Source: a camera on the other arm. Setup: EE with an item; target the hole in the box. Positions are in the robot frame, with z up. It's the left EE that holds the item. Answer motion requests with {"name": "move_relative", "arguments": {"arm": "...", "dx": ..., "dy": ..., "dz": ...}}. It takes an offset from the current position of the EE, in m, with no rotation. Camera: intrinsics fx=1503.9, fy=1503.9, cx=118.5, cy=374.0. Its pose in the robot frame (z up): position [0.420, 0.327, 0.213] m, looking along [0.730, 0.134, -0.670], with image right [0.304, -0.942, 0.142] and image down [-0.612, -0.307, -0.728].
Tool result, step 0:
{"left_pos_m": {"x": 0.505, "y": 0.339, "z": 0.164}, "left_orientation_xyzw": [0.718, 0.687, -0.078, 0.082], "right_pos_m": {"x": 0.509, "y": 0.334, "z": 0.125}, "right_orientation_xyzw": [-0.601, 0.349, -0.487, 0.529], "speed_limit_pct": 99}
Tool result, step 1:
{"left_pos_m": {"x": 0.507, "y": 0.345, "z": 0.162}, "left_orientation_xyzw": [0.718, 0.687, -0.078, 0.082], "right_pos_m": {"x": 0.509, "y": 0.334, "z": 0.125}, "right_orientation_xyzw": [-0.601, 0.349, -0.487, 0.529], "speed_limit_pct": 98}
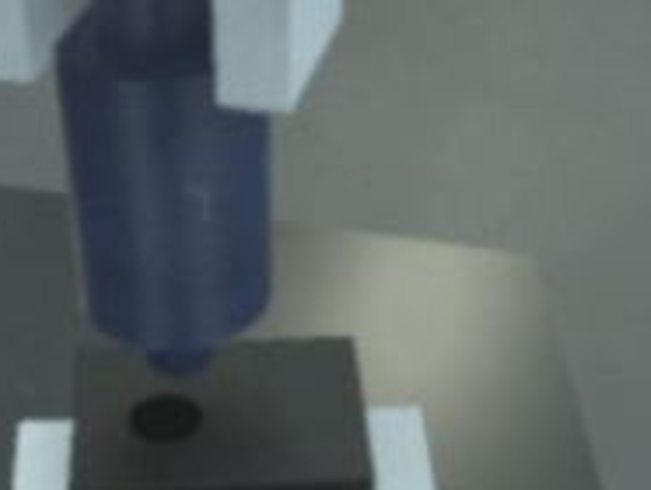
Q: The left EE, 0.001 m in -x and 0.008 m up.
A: {"name": "move_relative", "arguments": {"arm": "left", "dx": -0.001, "dy": 0.000, "dz": 0.008}}
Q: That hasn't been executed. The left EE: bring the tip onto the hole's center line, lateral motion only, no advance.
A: {"name": "move_relative", "arguments": {"arm": "left", "dx": -0.003, "dy": 0.000, "dz": 0.000}}
